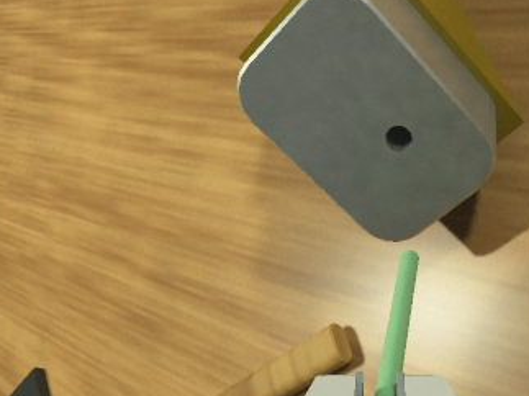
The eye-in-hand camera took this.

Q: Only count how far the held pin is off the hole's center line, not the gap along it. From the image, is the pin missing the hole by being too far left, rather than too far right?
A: No

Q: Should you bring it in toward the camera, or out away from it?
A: In toward the camera

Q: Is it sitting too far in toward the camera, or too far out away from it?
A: Too far out away from it

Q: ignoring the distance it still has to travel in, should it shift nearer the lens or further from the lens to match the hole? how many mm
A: nearer the lens, 20.4 mm
